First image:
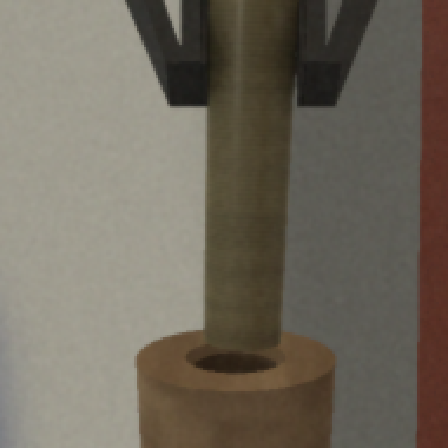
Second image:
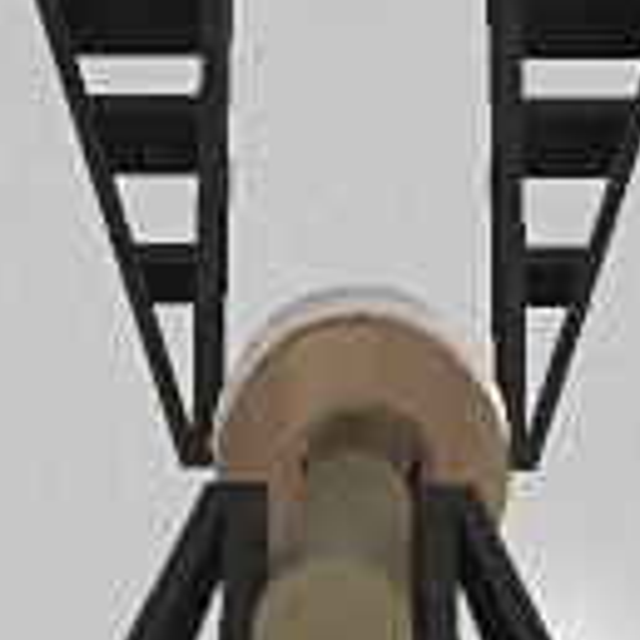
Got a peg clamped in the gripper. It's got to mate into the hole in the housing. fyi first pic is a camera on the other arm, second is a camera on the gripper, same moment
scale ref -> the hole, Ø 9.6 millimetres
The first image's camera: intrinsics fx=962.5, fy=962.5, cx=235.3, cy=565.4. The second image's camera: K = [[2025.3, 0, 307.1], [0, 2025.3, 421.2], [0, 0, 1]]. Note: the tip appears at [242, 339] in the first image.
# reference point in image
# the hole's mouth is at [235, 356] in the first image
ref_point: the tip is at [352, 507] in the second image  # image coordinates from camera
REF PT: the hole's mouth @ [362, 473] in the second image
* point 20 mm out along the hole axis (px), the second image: [365, 511]
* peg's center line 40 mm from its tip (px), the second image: [334, 623]
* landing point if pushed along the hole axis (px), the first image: [242, 350]
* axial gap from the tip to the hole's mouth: 1.3 mm
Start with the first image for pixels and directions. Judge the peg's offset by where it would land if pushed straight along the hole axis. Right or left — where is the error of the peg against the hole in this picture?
Right
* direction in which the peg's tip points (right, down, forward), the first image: [-0.03, 0.87, 0.49]
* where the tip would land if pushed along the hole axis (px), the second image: [352, 505]
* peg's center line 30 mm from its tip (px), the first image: [252, 51]
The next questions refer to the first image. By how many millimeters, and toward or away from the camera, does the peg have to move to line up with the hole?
2.5 mm toward the camera.
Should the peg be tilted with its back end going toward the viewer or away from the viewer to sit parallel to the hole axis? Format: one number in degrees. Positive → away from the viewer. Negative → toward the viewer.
-1
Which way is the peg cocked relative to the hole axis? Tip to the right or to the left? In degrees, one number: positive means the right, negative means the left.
-2
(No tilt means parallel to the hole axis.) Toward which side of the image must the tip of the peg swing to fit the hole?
Right
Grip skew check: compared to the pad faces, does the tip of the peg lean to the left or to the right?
left
